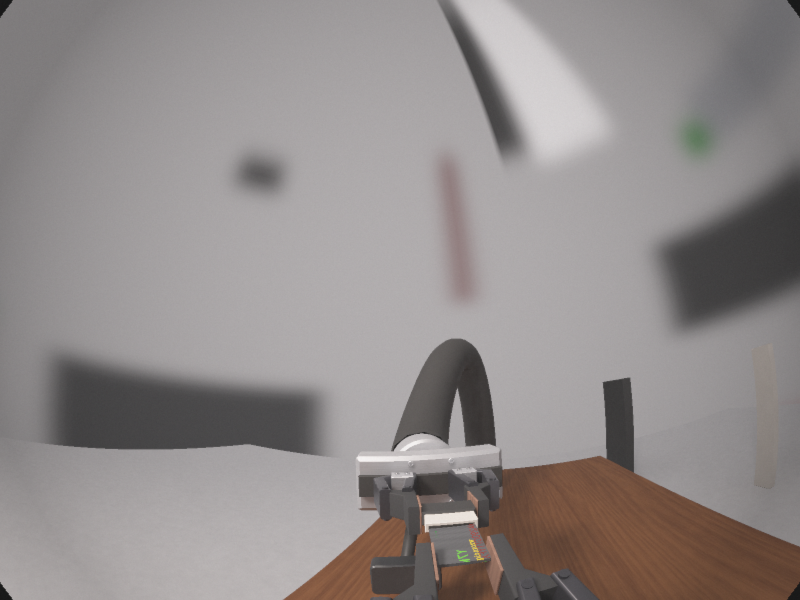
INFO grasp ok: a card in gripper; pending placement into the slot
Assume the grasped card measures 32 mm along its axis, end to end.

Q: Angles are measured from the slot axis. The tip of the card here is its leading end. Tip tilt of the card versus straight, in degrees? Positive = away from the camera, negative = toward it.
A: -10°
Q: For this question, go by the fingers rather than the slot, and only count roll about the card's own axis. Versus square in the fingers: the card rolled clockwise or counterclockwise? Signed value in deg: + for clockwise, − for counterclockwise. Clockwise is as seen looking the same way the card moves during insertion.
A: 0
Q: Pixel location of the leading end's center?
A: (452, 528)
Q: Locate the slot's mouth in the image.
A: (451, 526)
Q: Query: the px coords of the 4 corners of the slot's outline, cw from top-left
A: (428, 525), (474, 521), (474, 526), (428, 530)
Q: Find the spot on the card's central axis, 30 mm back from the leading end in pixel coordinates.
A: (463, 561)
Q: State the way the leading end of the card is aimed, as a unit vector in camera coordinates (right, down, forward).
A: [-0.01, 0.18, 0.98]
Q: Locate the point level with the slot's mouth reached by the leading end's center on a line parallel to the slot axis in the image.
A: (451, 526)
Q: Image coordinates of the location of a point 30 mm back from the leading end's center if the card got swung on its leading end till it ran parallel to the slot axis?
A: (460, 552)
